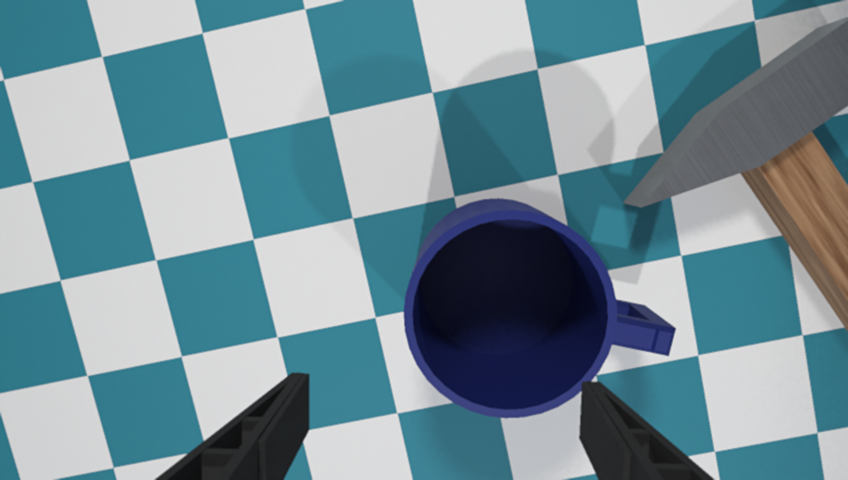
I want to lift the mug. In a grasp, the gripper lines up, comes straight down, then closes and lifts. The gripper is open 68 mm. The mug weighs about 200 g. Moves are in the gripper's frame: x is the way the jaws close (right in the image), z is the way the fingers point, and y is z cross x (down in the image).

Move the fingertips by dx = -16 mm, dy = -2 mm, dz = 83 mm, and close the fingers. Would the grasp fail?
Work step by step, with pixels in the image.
Open fingertips: (314, 315) and (493, 320)
Their height above the table: 82 mm
Way in: clear.
Between the pads: nothing. They close 5 mm short of it.
Answer: Yes

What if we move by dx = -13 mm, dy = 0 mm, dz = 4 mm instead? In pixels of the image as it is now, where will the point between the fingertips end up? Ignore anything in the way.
(394, 399)

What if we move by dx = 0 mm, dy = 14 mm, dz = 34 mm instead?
(443, 407)
